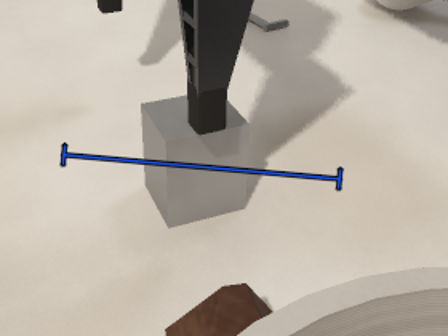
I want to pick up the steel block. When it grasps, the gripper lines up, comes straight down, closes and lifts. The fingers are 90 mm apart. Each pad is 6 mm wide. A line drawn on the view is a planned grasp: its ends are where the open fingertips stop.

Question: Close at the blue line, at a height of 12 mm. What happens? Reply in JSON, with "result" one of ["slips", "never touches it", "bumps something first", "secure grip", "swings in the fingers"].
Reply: {"result": "secure grip"}
